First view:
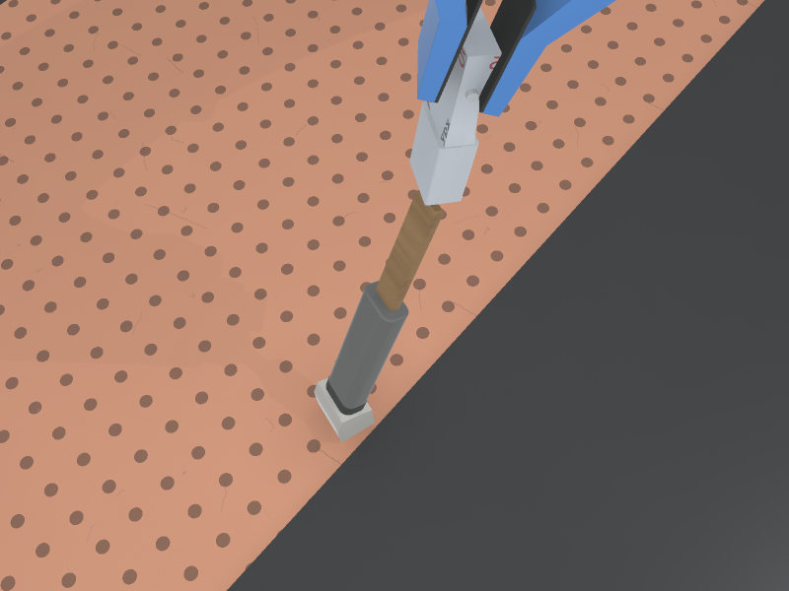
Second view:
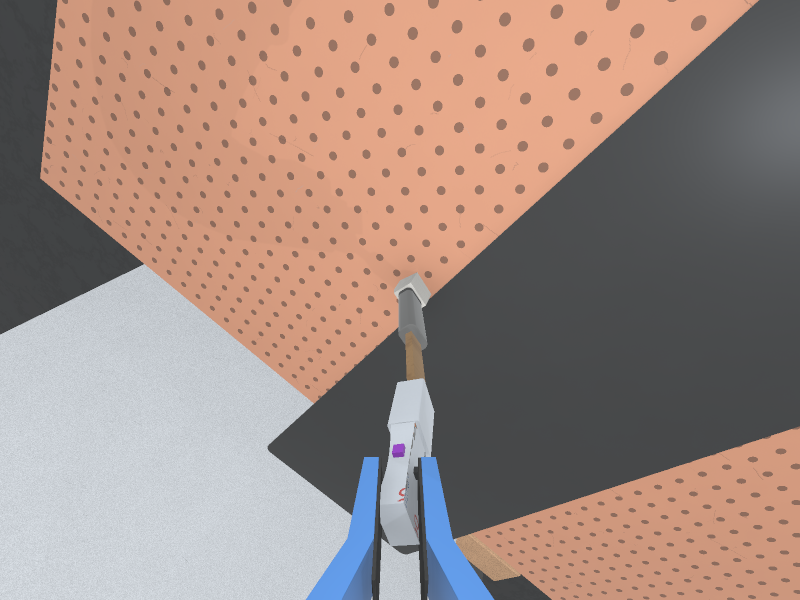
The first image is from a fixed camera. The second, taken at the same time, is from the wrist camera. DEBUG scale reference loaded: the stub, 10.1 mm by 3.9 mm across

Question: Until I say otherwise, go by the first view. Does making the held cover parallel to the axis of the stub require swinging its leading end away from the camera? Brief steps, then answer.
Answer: Leading end at (434, 181)
50 mm back along its center line: (470, 47)
If it were straight, that would be at (495, 41)
The difference has a component of 14.2 px towards the camera
At about 2.27 px/mm, that's 14.2 / 2.27 = 6.3 mm
Its rear end leans asin(6.3 / 50) = 7° that way, so its leading end points away from the camera
=> no
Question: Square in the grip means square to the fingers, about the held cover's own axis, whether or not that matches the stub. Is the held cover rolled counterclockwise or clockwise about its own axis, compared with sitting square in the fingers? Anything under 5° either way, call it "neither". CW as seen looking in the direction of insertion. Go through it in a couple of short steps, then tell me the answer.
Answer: Across its leading end, its midline runs from (416, 183) to (453, 178)
Square in the fingers, that would run from (415, 179) to (453, 183)
So it's rolled about 16° counterclockwise
=> counterclockwise
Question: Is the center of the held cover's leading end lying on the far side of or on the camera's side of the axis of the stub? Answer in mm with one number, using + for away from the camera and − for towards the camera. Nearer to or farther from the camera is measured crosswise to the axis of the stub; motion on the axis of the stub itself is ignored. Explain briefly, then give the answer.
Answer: The first view: leading end at (434, 181), stub at (430, 200)
The second view: leading end at (415, 397), stub at (417, 390)
Let g be the gap along the axis, d the offset away from the first view's camera, and s the offset to the right in the first view
s ≈ -1.2 mm
In the first view it looks 5.6 mm out along the axis: 0.73 g + 0.68 d = 5.6
In the second view it looks 2.5 mm out along the axis: 0.54 g - 0.77 d + 0.33 s = 2.5
Solving: g = 6.8 mm, d = 1.0 mm
=> 1.0
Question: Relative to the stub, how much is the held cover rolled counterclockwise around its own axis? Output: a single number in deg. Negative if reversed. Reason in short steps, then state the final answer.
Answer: Across its leading end, its midline runs from (416, 183) to (453, 178)
Matched to the stub, that would run from (418, 187) to (450, 174)
So it's rolled about 17° clockwise
=> -17
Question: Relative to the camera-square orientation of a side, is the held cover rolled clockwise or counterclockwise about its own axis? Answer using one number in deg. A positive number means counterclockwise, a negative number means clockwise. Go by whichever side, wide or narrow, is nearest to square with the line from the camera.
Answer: 28
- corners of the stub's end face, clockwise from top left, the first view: (417, 190), (426, 187), (444, 210), (434, 213)
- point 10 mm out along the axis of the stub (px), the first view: (441, 176)
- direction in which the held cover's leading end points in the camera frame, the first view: [-0.13, 0.53, 0.83]
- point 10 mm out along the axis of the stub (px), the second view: (418, 404)
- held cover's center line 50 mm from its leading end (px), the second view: (399, 508)
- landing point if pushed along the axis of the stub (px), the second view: (415, 388)
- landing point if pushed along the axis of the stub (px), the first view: (428, 196)
